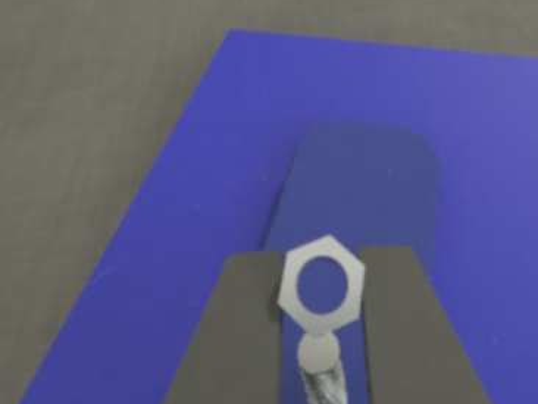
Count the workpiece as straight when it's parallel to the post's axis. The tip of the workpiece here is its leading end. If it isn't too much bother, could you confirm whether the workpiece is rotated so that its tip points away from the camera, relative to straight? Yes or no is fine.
Yes
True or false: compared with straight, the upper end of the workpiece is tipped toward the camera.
True
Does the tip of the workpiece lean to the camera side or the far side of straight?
It leans to the far side, by 21°.
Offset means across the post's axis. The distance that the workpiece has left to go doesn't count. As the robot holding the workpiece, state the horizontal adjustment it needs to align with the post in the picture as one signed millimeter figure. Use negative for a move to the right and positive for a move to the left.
+2 mm
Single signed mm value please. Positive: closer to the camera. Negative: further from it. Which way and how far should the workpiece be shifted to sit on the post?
2
